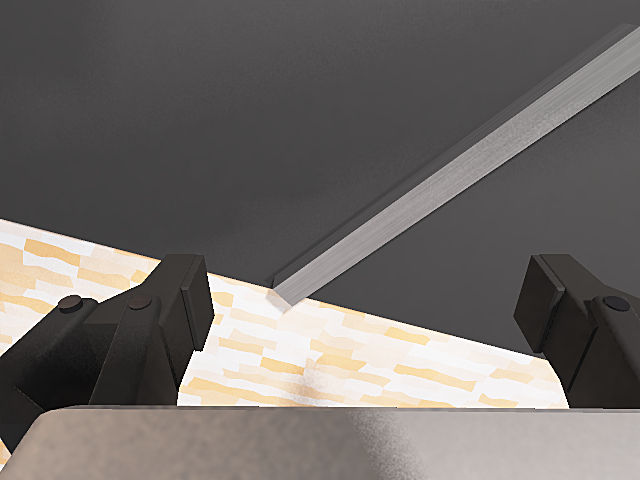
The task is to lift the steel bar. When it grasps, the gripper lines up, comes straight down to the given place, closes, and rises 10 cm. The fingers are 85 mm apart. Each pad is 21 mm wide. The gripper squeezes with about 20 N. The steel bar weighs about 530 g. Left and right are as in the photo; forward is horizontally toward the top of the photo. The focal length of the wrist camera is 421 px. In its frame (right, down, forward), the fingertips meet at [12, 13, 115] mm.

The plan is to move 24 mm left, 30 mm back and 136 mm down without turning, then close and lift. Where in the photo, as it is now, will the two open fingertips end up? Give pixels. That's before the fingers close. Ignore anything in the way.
[230, 185] and [375, 185]

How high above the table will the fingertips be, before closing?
6 mm

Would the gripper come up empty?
Yes.

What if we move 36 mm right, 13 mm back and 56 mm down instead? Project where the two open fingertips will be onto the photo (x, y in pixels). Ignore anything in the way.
[337, 226] and [550, 226]
